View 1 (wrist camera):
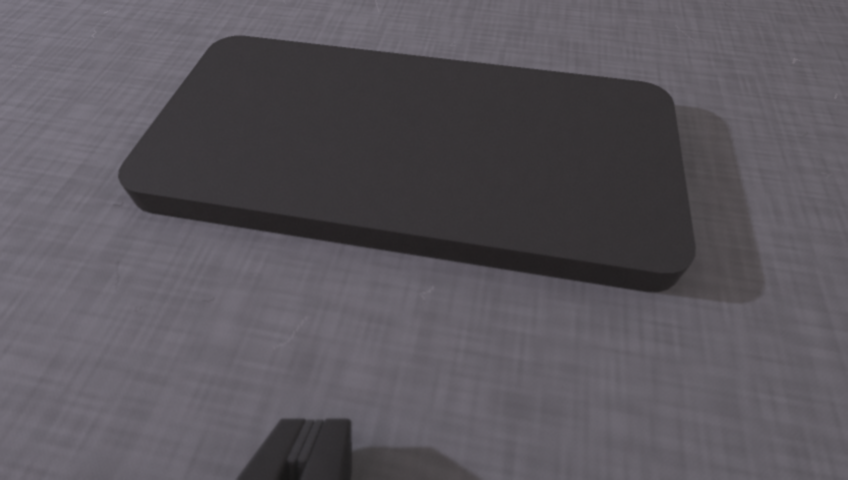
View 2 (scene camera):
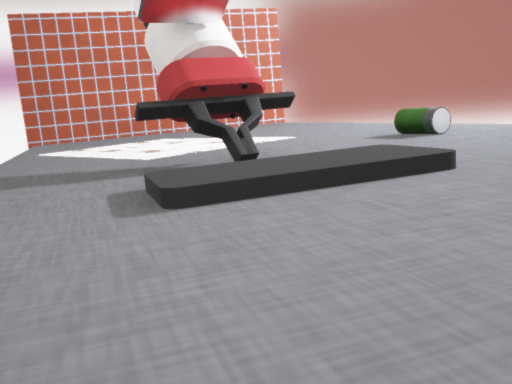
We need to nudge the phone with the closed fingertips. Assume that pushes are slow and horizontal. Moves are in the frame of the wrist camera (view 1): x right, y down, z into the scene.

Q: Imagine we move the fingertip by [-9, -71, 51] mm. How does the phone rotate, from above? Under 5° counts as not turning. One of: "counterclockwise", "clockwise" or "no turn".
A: clockwise
